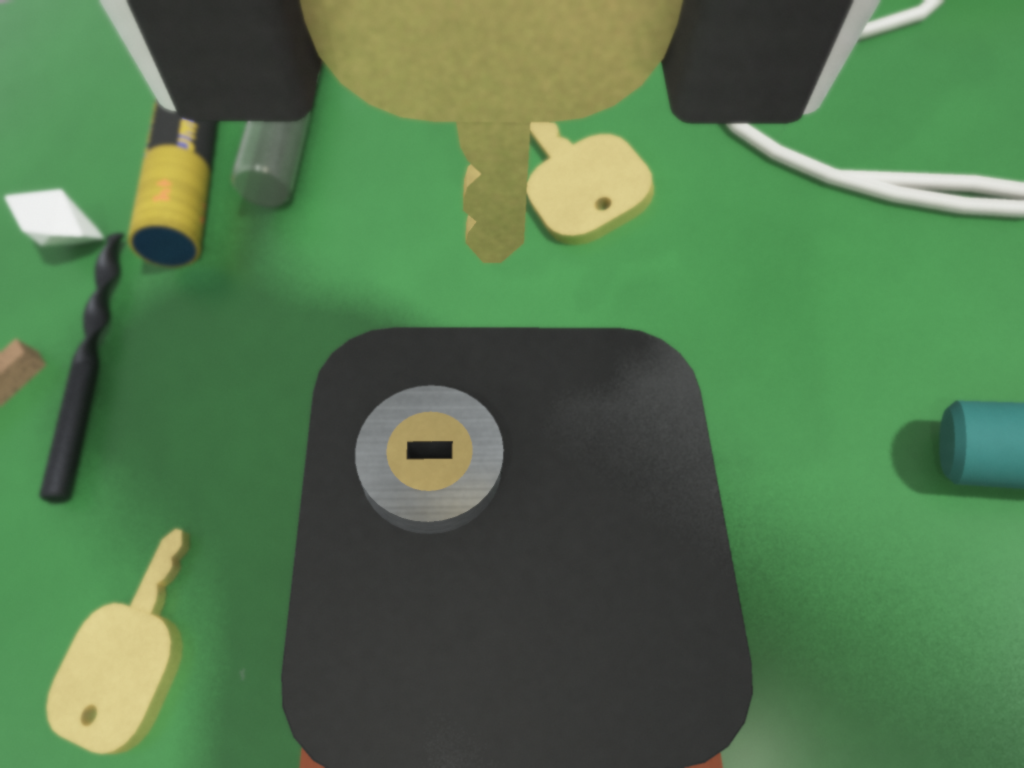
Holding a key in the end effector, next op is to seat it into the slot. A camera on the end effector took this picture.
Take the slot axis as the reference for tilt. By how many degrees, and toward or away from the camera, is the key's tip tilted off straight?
2.3 degrees, toward the camera.
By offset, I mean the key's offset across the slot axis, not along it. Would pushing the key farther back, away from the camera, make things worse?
Yes
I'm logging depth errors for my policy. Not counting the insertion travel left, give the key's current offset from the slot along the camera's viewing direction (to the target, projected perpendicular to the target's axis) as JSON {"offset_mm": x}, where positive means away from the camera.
{"offset_mm": 6.6}
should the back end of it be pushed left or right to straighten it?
right
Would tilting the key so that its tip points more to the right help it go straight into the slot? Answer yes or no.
no
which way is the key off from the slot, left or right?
right
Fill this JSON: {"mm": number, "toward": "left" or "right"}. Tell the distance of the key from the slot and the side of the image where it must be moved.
{"mm": 8.0, "toward": "left"}
